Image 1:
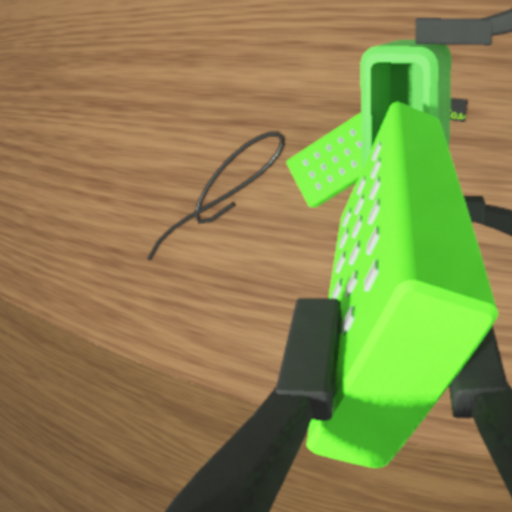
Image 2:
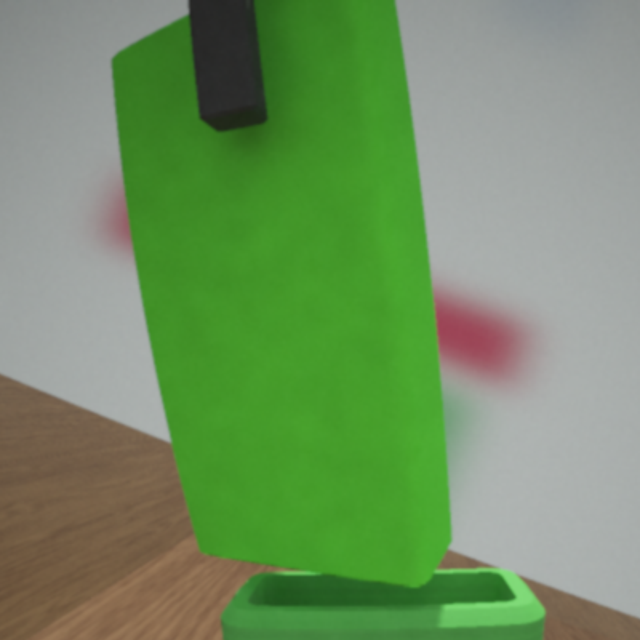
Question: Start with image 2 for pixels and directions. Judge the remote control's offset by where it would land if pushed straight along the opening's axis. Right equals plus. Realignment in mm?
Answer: 11 mm

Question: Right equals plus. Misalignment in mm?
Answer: -11 mm

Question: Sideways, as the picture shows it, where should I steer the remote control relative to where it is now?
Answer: Further right

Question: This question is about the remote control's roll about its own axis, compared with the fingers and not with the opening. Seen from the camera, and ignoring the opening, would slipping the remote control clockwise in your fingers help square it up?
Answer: No

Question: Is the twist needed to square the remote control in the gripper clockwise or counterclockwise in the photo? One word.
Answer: counterclockwise

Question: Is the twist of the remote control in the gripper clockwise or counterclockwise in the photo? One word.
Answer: clockwise

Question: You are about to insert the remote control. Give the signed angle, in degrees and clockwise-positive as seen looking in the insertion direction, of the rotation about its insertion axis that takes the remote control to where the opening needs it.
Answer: -24°

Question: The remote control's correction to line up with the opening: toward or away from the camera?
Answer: Toward

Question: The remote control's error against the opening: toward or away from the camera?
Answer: Away

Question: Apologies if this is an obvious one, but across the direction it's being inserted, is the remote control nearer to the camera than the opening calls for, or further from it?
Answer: further

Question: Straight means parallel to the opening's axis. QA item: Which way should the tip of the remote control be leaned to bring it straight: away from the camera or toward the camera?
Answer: The tip should be leaned 14° toward the camera.

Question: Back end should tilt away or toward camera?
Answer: away

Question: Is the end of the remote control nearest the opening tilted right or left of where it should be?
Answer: right

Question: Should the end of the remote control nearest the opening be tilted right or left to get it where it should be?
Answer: left
